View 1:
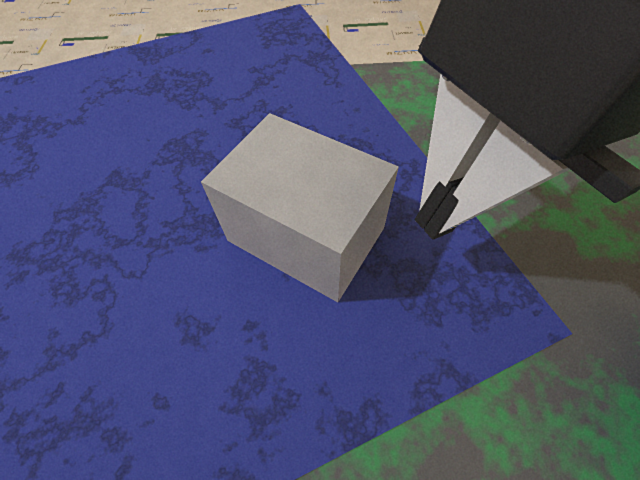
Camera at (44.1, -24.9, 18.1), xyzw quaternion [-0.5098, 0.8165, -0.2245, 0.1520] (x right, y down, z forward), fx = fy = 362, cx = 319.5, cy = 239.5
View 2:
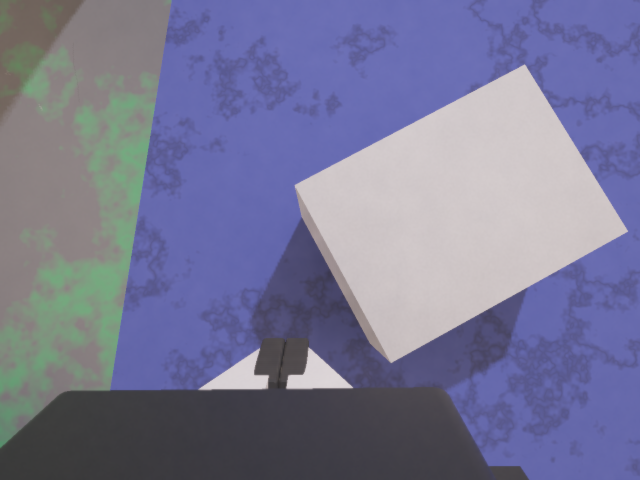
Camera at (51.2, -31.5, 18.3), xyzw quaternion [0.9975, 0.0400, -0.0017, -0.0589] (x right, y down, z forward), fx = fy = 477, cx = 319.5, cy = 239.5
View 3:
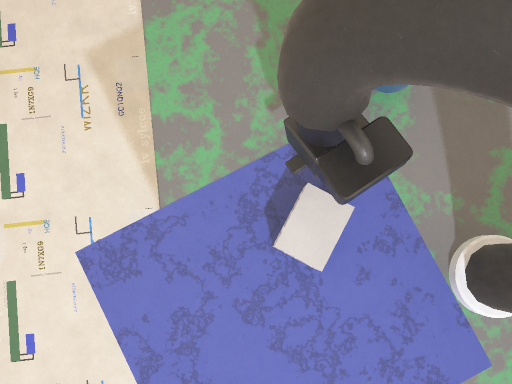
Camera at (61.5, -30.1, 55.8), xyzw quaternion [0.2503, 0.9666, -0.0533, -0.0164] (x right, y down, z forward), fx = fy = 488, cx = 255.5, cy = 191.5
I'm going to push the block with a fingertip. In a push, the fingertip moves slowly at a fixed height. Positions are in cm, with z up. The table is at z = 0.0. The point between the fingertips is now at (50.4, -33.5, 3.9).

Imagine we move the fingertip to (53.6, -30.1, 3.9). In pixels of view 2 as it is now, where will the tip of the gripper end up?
(399, 255)

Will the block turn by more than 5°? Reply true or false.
false

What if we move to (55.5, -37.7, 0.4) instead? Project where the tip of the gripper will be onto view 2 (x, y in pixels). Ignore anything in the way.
(425, 479)

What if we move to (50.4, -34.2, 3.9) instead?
(284, 384)
